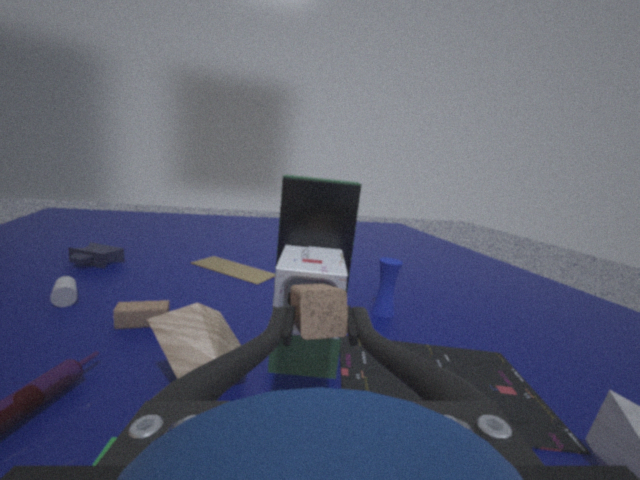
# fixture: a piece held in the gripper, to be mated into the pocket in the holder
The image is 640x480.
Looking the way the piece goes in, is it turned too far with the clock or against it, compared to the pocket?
Against it

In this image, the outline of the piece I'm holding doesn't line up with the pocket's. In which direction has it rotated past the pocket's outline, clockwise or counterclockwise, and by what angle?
Counterclockwise, 6°.
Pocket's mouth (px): [308, 304]
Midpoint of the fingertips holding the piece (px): [320, 310]

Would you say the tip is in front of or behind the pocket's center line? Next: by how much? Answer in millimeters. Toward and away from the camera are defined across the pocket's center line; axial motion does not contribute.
2.9 mm in front

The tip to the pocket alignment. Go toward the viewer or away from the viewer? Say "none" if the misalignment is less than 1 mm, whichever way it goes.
Away

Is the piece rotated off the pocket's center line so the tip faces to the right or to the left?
Left

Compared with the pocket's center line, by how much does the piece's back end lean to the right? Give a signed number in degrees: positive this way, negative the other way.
9
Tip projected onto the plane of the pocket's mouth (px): [309, 299]
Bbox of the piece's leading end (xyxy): [290, 283, 327, 322]
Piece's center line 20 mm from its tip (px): [315, 307]

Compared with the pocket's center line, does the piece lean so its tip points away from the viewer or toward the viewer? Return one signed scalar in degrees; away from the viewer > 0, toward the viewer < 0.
19

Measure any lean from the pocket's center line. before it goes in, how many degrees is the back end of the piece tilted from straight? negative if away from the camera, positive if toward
+19°

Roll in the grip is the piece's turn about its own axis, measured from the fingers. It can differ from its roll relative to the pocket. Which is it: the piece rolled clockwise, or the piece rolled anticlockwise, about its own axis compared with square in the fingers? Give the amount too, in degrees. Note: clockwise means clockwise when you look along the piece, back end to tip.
2° anticlockwise

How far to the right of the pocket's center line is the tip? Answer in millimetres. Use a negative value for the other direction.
0.1
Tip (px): [308, 302]
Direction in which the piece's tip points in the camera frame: [-0.18, 0.09, 0.98]
